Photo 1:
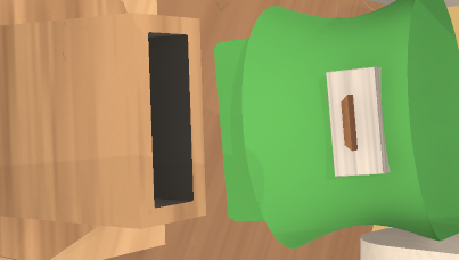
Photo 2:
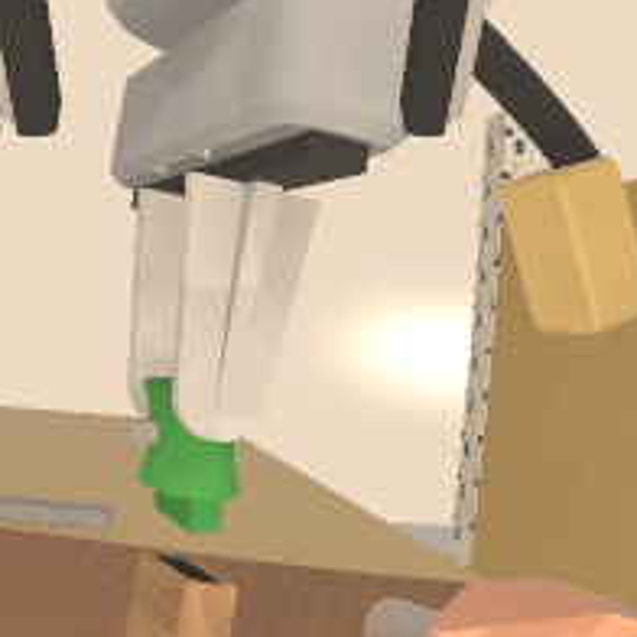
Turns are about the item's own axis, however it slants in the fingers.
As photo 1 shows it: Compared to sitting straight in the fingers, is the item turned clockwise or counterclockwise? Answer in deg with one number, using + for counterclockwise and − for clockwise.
2
